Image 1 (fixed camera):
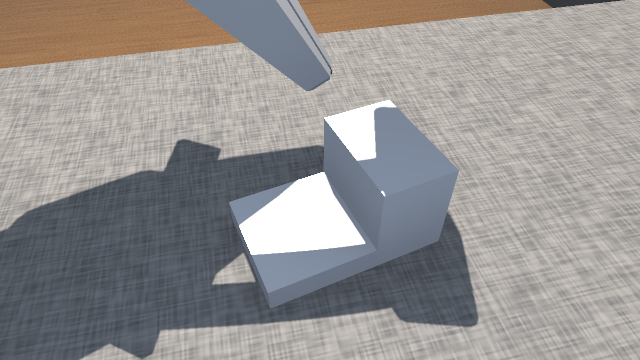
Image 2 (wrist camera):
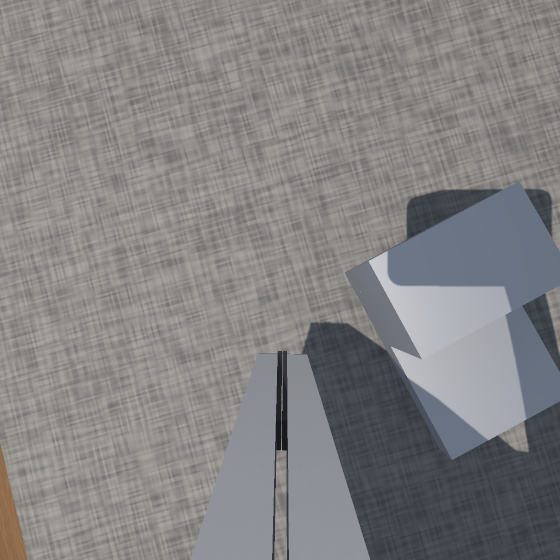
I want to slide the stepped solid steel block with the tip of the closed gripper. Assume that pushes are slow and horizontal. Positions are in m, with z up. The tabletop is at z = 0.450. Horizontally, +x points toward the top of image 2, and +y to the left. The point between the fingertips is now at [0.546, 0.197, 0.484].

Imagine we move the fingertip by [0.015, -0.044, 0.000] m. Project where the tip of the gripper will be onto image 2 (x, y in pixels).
[434, 314]

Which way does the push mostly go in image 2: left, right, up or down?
right

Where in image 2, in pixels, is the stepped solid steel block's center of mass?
[450, 302]

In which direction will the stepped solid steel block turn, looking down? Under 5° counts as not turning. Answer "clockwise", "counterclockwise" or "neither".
neither
